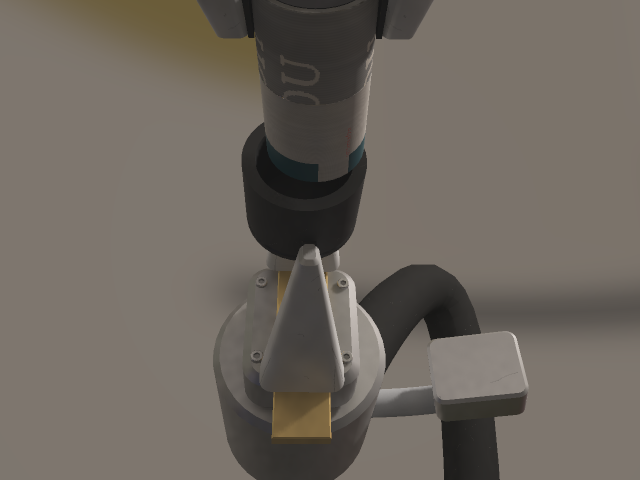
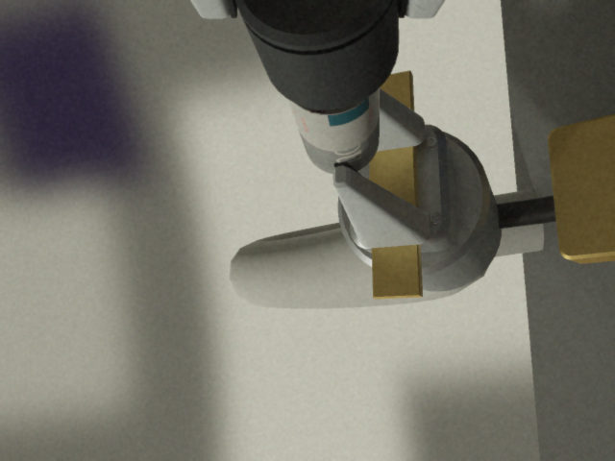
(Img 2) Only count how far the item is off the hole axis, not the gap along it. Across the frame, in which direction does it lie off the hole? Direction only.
left
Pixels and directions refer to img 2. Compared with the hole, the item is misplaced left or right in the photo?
Left
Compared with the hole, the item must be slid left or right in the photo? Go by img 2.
Right
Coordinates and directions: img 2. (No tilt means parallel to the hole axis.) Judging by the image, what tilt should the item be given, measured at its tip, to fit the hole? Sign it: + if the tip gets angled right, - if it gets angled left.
-2°
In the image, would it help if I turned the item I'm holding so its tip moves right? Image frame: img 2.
No
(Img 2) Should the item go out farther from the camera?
Yes
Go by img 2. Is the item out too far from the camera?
No
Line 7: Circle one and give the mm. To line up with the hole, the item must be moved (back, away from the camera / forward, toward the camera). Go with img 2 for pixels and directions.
Back, away from the camera, 2.5 mm
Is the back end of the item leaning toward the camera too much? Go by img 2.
No
